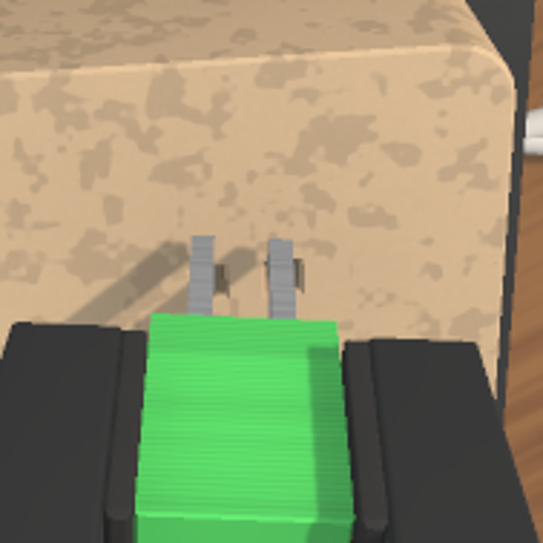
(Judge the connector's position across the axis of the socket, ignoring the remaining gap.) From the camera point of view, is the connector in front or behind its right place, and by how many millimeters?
In front, 6 mm
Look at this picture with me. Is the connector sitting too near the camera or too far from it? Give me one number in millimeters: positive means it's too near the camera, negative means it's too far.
+6 mm
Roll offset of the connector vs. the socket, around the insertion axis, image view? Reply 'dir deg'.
cw 5
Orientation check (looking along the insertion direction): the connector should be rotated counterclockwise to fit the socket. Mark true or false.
True
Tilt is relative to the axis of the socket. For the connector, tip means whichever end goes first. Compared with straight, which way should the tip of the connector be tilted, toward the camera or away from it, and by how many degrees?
Away from the camera, 6°
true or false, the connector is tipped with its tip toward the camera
true
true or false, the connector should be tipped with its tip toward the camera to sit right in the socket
false
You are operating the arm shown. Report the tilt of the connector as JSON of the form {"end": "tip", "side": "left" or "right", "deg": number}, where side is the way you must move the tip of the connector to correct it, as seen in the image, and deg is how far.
{"end": "tip", "side": "left", "deg": 6}
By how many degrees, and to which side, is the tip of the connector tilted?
6° to the right
